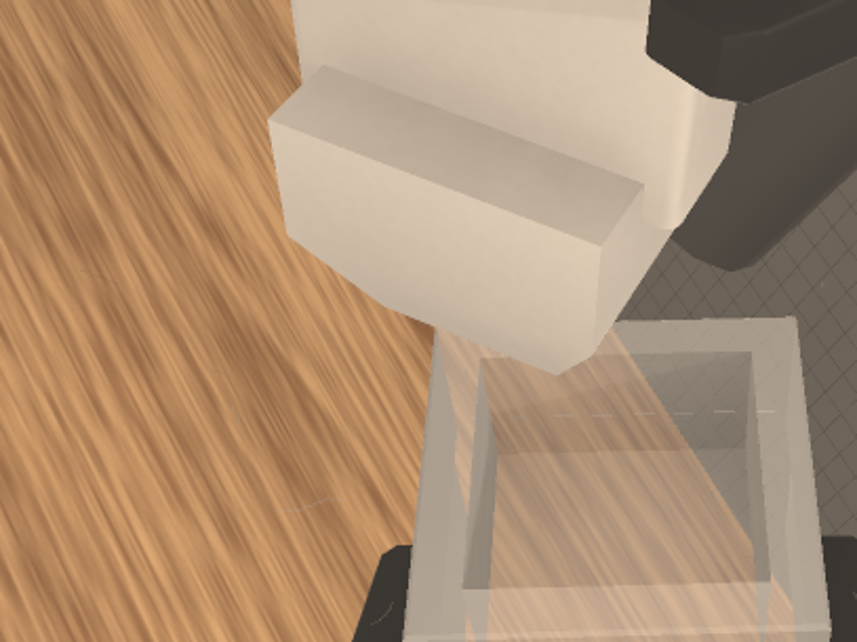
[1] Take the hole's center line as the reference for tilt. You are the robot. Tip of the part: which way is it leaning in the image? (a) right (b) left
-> b
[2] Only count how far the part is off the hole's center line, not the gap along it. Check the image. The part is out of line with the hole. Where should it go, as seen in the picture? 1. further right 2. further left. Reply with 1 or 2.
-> 1
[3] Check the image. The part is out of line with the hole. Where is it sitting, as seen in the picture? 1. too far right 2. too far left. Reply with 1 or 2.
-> 2
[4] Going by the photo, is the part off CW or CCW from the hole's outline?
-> It's off 25° CW.
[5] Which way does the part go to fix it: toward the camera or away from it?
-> Toward the camera, 2 mm.
